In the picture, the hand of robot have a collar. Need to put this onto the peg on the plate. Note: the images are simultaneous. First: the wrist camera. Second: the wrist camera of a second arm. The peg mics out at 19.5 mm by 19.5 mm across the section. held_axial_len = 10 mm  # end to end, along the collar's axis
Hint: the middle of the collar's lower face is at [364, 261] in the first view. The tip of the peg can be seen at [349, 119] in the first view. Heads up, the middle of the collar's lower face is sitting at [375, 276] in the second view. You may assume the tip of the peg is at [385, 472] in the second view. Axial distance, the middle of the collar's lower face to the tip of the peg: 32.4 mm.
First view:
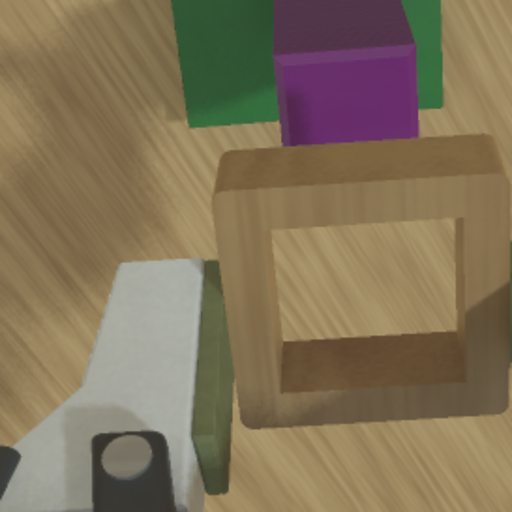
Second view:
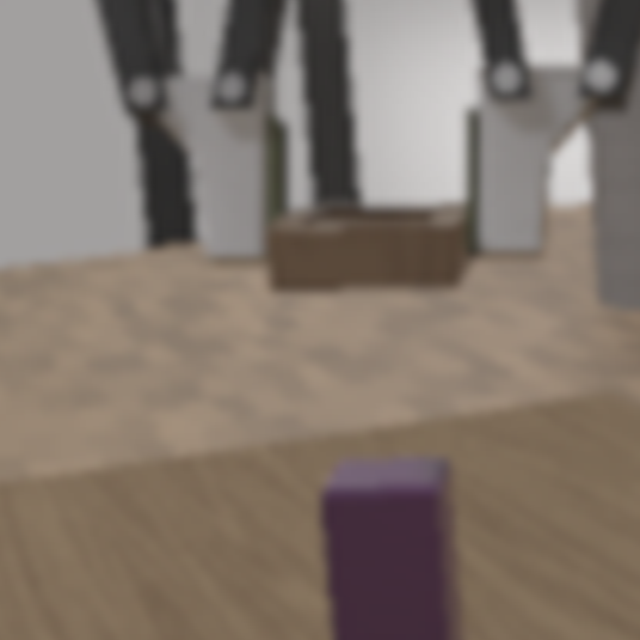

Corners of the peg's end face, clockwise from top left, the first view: [282, 66], [408, 56], [412, 170], [293, 179]
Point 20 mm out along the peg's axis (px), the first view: [358, 180]
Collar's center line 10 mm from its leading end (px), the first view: [367, 308]
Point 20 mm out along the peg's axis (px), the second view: [376, 354]
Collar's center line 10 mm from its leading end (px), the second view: [373, 216]
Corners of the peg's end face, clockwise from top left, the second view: [342, 460], [442, 456], [431, 484], [326, 488]
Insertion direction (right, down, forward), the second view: [0.08, 0.98, 0.17]
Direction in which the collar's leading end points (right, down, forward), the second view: [0.04, 0.99, 0.16]
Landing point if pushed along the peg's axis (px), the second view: [391, 464]
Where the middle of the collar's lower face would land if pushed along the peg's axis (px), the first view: [349, 148]

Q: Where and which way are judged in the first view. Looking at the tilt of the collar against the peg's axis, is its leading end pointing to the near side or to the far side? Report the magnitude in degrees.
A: Near side, 1°

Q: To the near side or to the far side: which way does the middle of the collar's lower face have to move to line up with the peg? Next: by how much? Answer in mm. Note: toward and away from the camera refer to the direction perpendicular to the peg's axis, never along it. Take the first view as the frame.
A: Near side, 4.4 mm

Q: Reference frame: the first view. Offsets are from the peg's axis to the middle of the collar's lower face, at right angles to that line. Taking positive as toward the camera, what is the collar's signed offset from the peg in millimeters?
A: -4.4 mm

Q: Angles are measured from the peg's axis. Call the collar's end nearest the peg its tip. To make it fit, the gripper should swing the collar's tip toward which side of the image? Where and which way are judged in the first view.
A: Left

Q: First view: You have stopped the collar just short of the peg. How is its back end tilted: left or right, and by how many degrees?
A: Left, 2°

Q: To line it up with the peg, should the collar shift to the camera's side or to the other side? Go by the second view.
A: the camera's side

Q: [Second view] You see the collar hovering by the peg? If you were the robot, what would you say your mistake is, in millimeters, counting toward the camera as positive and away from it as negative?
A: -4.3 mm
